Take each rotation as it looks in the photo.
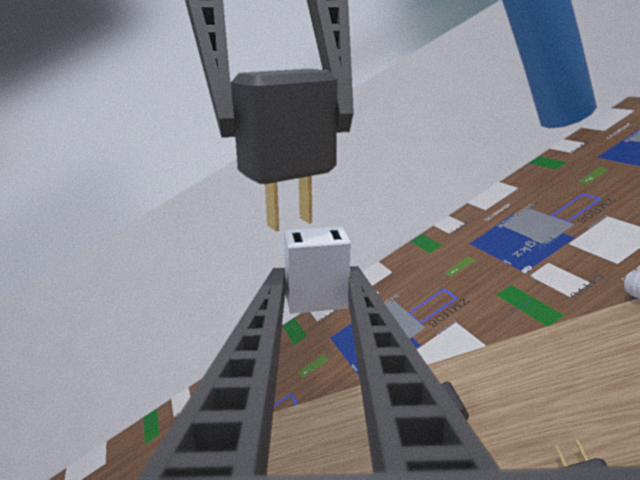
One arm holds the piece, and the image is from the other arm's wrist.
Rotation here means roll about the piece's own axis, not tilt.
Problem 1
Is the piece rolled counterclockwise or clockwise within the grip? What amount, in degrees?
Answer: counterclockwise, 22°
